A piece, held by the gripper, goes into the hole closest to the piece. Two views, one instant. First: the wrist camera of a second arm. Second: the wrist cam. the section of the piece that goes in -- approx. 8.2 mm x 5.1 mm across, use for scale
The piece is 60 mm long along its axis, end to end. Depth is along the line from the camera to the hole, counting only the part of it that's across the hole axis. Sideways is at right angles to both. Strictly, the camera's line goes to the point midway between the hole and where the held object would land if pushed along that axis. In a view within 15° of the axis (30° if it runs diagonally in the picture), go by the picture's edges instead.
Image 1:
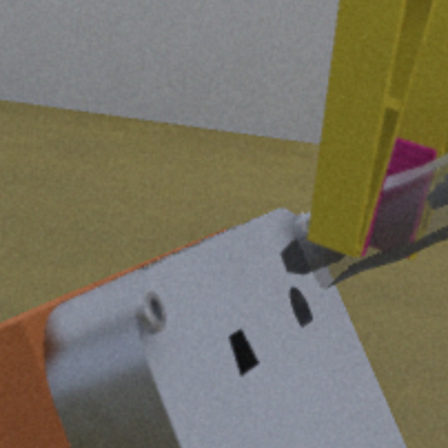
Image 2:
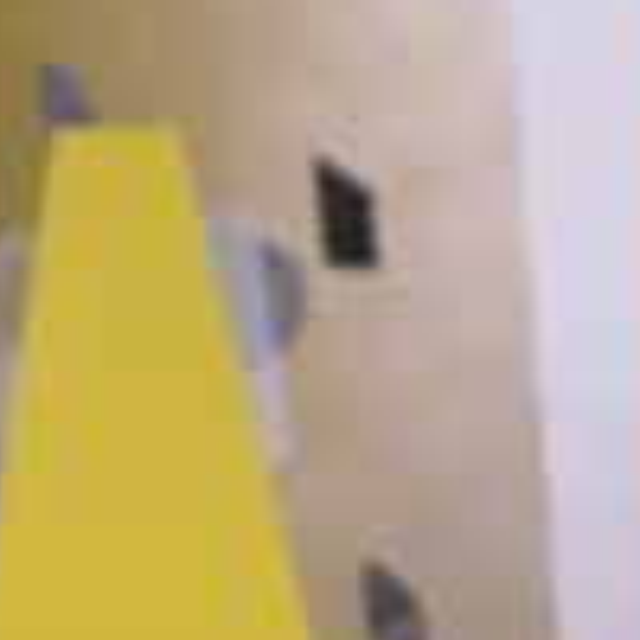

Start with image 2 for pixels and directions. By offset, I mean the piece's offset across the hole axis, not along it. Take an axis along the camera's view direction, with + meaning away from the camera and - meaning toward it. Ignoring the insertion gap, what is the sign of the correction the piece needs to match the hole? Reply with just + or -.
+
